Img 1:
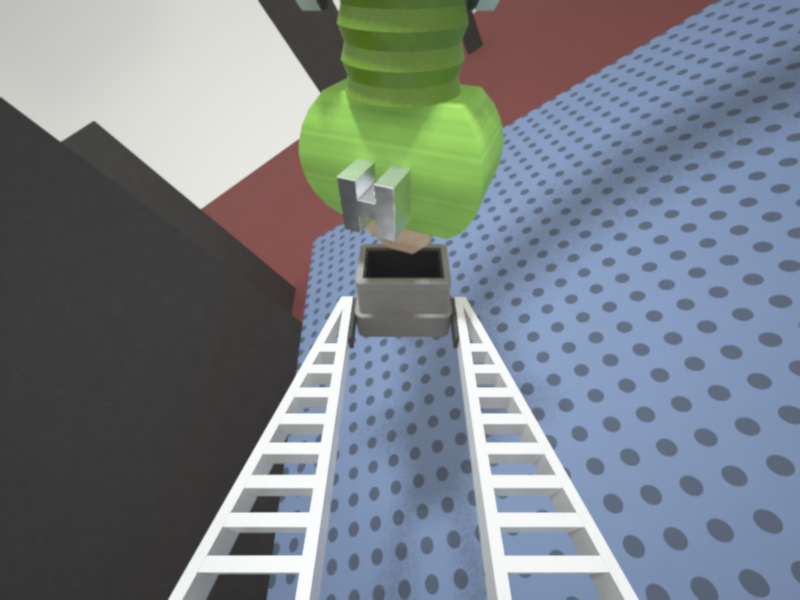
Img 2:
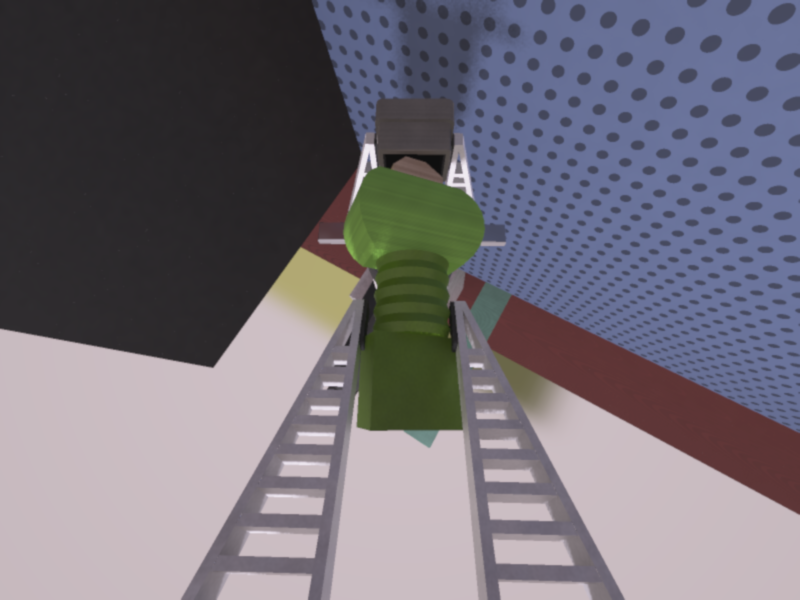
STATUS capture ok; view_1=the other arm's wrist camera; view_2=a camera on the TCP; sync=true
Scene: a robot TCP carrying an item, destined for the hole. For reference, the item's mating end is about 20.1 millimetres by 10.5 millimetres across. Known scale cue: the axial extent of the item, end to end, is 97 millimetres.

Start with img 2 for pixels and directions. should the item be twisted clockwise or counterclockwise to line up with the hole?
counterclockwise

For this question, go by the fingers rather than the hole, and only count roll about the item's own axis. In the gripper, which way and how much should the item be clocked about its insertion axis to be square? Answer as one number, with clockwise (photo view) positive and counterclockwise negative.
-22.3°

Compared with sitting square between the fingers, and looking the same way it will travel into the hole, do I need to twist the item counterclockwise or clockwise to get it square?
counterclockwise

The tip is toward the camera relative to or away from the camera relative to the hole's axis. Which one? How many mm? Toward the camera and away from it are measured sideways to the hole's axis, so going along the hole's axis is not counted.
toward, 5.0 mm

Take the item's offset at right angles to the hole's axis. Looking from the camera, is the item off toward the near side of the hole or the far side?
Near side
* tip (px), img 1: (403, 246)
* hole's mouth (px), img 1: (403, 262)
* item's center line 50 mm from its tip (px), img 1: (402, 53)
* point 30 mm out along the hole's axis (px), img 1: (403, 168)
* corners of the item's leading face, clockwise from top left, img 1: (393, 239), (417, 245), (412, 253), (388, 247)
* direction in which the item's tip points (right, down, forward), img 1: [0.00, 0.69, 0.72]
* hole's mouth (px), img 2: (413, 167)
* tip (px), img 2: (413, 163)
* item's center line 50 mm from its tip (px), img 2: (412, 282)
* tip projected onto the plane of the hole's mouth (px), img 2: (413, 158)
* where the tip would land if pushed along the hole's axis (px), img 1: (403, 251)
